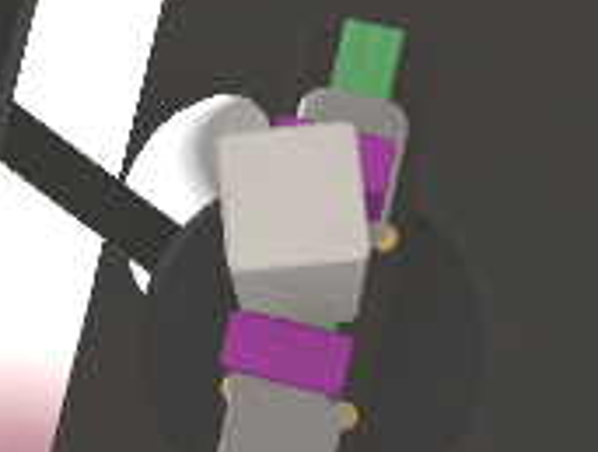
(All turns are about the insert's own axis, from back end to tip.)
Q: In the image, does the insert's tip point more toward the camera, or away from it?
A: Toward
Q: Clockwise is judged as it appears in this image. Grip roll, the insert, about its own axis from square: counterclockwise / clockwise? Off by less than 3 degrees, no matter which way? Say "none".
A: Counterclockwise
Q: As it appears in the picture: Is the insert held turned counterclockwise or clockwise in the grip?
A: Counterclockwise
